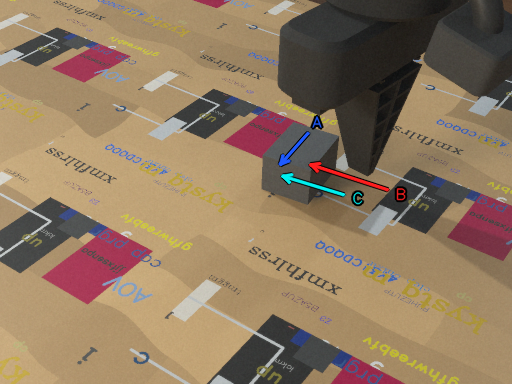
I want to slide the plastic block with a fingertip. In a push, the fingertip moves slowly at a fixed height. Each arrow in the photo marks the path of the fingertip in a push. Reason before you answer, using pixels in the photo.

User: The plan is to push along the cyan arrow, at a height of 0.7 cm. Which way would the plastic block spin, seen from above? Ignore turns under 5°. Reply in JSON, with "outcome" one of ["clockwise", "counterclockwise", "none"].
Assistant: Center of mass: (300, 162)
Path: (343, 194) to (283, 176)
Looking along the push, its line passes 1.1 cm left of the center of mass.
Pushing on the left turns it clockwise.
Answer: {"outcome": "clockwise"}
